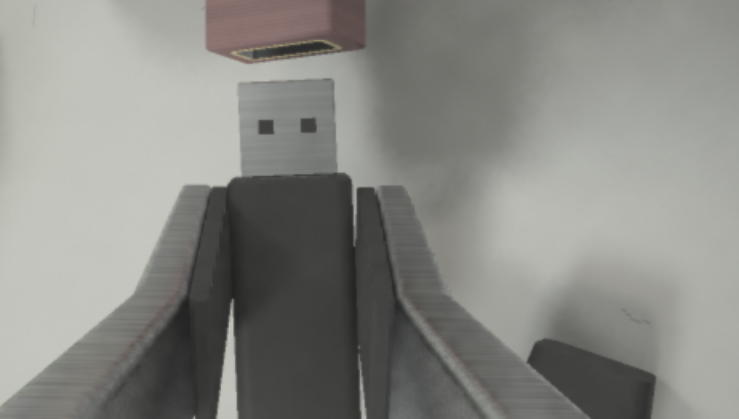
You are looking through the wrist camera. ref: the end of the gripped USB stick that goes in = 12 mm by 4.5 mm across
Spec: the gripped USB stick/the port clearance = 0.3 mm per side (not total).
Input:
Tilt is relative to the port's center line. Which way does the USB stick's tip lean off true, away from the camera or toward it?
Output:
Toward
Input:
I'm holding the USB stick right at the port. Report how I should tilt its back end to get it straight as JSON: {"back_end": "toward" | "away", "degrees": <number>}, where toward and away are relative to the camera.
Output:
{"back_end": "toward", "degrees": 7}
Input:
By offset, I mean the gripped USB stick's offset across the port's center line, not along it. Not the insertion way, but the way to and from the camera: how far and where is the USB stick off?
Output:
1.7 mm too close to the camera
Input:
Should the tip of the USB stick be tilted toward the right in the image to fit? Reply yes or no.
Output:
yes
